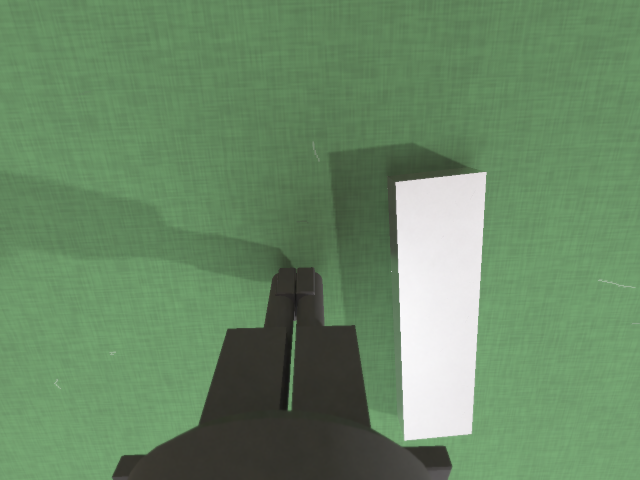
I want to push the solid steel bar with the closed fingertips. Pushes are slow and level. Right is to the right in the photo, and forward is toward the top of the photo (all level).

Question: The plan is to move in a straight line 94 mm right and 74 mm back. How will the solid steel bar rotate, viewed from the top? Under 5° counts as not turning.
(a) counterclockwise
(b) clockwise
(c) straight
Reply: a

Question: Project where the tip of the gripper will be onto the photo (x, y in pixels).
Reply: (463, 395)

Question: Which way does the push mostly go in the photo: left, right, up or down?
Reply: right

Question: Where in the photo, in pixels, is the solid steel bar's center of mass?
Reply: (433, 317)

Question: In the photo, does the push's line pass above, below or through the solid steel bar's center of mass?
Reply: Below it

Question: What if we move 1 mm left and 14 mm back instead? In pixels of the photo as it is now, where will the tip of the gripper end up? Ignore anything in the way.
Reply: (295, 304)

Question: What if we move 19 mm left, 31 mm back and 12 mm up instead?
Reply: (258, 348)
